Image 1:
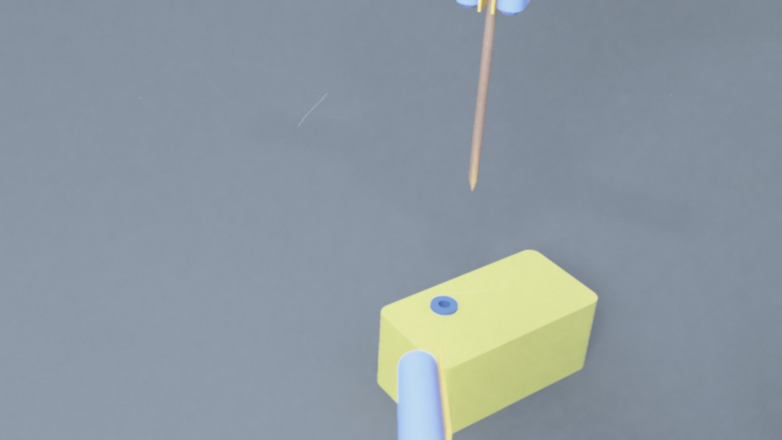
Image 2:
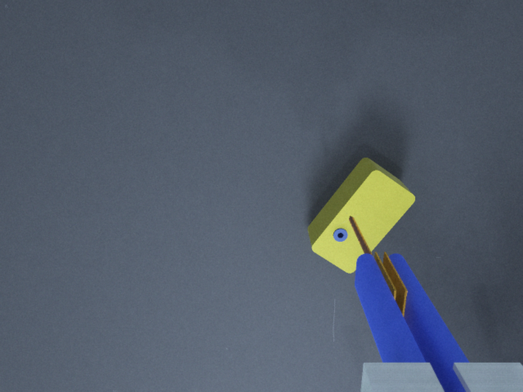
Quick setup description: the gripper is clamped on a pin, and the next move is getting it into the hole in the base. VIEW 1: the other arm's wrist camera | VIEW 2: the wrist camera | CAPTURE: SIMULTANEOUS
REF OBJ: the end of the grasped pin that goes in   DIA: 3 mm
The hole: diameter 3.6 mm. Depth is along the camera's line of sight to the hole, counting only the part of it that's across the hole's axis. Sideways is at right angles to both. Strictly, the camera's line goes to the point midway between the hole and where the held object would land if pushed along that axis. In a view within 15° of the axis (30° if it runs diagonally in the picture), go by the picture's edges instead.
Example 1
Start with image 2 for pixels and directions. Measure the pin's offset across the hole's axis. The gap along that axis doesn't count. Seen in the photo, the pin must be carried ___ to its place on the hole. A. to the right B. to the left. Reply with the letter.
B
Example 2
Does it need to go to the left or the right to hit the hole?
left
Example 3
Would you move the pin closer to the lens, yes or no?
No
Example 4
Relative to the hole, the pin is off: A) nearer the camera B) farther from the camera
A
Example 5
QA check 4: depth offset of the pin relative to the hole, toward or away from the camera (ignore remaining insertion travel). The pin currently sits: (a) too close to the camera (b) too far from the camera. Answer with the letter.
a
